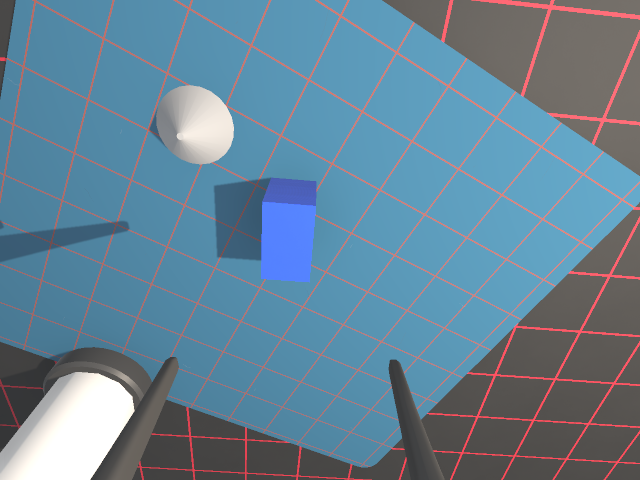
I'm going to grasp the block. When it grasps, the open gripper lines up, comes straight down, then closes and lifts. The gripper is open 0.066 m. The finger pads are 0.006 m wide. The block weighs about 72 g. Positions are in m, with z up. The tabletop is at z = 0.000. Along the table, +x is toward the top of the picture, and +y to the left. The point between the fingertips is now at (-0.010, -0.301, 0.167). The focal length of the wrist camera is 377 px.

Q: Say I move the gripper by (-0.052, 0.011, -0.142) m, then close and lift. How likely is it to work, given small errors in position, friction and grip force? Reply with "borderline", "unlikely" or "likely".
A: borderline
